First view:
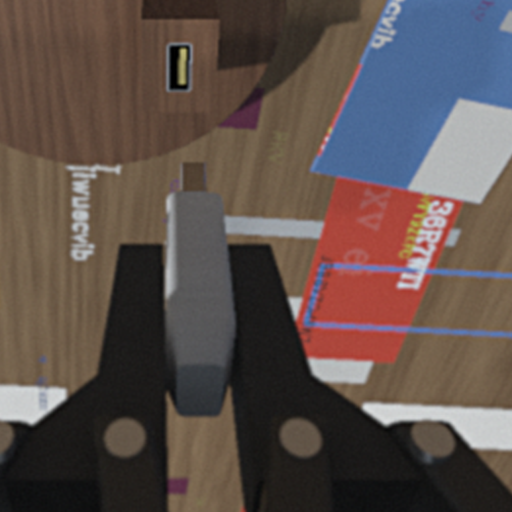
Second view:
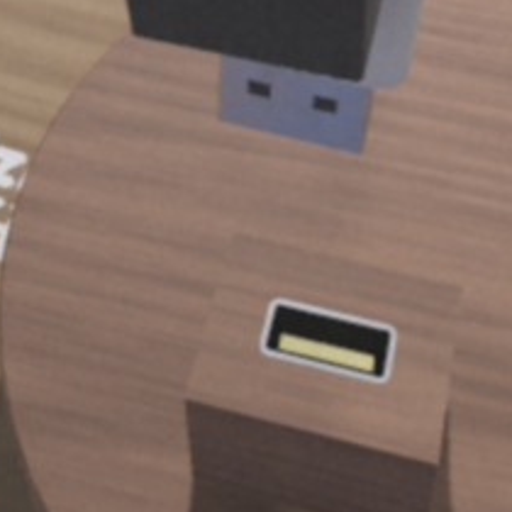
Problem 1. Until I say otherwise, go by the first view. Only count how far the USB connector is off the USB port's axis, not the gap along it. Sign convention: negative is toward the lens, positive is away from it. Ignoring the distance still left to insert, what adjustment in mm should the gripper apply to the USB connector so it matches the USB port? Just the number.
-4

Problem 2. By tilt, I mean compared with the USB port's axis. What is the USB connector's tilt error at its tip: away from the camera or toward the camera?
The tip is off by 1.8° away from the camera.

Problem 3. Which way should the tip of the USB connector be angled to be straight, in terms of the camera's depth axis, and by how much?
Toward the camera, 1.8°

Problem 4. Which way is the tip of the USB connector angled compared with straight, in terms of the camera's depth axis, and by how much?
Away from the camera, 1.8°

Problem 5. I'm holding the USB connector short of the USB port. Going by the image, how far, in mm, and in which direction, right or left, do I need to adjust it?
1 mm, left

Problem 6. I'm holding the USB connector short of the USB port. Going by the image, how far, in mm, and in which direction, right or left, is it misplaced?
1 mm, right

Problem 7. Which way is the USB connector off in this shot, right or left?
It's off to the right.
